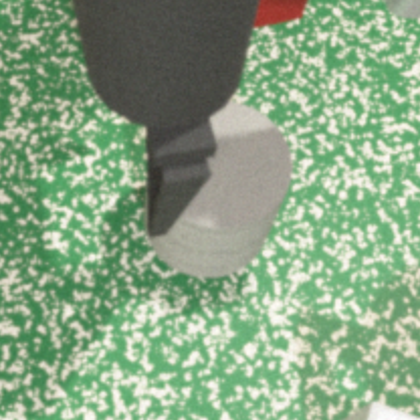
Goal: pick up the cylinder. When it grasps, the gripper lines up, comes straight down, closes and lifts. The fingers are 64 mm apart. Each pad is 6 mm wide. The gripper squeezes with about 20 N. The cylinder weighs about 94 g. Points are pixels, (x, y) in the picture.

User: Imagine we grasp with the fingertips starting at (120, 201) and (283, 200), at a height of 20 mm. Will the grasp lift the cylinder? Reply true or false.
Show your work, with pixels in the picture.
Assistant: Way in: clear.
The fingers overlap it by 30 mm from their tips.
Width at the pads: 51 mm
Once gripped, the pads press on it head-on.
Weight: about 94 g
Center of mass: (212, 193), 1 mm horizontally from the middle of where it's gripped
The pads can hold that.
Answer: true
